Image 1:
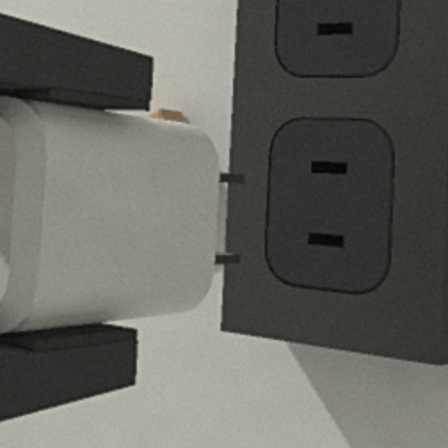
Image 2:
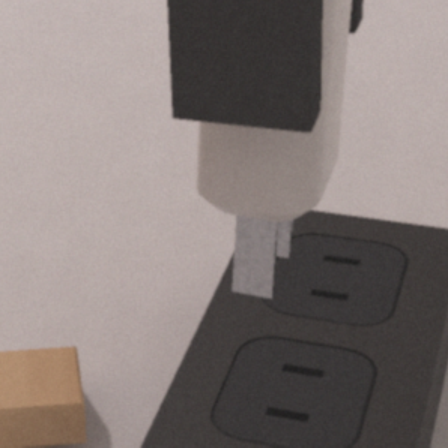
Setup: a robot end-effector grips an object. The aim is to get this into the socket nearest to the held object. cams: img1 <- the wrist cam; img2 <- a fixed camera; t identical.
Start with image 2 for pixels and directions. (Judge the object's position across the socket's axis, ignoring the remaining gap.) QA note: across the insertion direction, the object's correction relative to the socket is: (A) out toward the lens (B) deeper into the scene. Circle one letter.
B

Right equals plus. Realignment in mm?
6 mm

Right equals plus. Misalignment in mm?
-6 mm

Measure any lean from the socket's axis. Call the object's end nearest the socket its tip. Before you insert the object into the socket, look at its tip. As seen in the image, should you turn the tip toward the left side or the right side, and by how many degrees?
The right side, 2 degrees

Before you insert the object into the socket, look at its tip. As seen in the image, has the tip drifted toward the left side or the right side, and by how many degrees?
The left side, 2 degrees

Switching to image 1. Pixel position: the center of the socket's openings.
(327, 203)

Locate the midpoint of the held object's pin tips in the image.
(226, 217)

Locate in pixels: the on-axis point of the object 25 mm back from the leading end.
(138, 215)

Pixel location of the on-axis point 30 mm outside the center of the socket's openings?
(237, 200)

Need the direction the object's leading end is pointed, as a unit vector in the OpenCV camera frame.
[0.59, 0.11, 0.80]

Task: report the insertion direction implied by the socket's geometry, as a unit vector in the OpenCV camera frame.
[0.61, 0.11, 0.78]

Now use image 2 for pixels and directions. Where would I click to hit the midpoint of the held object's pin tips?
(261, 274)

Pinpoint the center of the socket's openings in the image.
(295, 392)

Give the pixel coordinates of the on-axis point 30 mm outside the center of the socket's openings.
(300, 238)

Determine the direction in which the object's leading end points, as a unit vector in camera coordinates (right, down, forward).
[0.01, 0.90, 0.43]

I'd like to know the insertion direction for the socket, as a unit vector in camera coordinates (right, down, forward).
[0.04, 0.91, 0.42]

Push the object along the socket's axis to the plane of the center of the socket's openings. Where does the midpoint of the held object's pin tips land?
(259, 396)

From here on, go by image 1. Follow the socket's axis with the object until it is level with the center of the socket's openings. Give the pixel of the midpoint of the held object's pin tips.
(298, 218)

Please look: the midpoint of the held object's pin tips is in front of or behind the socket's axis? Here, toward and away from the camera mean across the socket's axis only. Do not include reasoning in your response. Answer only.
behind

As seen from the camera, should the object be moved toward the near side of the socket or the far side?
near
